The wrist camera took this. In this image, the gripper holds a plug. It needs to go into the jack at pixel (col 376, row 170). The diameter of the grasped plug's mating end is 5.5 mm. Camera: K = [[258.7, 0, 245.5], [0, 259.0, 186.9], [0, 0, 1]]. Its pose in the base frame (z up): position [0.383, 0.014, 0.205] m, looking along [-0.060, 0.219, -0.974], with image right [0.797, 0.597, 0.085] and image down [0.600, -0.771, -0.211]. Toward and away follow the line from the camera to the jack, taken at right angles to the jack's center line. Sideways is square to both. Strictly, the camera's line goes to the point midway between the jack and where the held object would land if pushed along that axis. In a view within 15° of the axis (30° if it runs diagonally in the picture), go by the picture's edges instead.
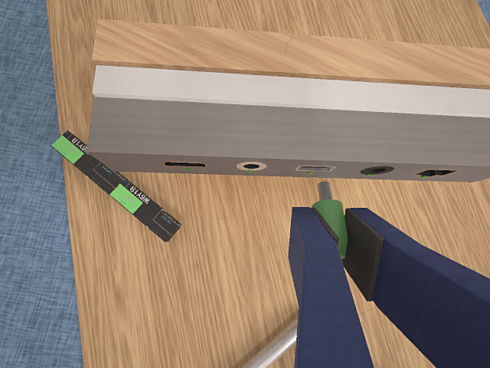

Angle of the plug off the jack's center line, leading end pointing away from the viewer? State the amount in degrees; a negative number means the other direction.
16
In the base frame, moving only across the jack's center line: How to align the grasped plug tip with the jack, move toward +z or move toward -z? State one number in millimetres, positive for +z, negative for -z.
16.0
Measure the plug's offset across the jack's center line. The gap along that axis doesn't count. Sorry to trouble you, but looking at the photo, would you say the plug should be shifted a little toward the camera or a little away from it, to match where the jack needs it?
toward
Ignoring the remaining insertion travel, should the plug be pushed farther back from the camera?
No.
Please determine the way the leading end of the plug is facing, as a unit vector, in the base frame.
[-0.53, 0.80, -0.28]
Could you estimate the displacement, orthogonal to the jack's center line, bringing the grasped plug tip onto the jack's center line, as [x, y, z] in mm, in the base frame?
[12.1, 8.9, 16.0]
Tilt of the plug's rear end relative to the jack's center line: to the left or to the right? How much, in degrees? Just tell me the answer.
right, 5°
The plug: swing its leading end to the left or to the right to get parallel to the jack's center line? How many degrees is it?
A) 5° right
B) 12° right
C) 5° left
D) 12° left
A
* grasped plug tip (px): [323, 183]
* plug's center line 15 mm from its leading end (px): [327, 214]
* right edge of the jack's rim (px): [385, 169]
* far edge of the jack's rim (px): [376, 172]
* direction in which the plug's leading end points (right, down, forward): [0.03, -0.88, 0.48]
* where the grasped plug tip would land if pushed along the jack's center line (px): [323, 179]
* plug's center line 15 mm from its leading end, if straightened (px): [325, 217]
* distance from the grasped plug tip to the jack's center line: 21.9 mm
